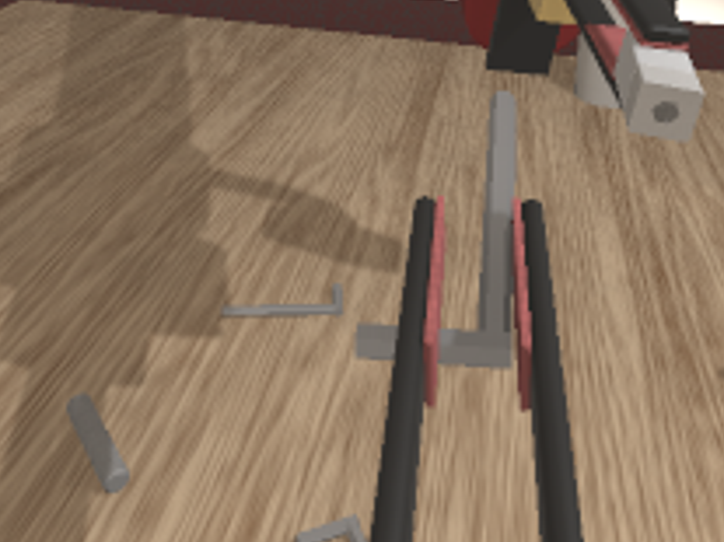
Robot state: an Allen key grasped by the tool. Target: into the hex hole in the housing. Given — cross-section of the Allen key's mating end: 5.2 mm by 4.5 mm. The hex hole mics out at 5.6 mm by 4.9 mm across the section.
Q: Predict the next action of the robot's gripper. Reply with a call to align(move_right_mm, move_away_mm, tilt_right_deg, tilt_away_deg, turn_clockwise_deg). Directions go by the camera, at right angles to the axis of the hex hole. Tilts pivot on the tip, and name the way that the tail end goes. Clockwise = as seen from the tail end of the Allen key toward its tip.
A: align(31.0, 10.8, 3, -8, 11)
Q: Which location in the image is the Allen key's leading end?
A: [503, 99]
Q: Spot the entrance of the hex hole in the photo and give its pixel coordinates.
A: [665, 112]
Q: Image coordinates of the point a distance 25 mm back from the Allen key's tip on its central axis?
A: [499, 191]
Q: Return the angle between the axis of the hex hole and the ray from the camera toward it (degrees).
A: 33
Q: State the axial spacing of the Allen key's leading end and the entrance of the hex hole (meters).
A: 0.0040
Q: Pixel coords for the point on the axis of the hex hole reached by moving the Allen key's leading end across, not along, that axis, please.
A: [669, 123]
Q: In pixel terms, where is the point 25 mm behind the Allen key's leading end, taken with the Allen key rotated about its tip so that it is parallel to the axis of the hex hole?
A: [503, 175]
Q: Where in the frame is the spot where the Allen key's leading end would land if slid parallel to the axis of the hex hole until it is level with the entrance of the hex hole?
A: [503, 89]
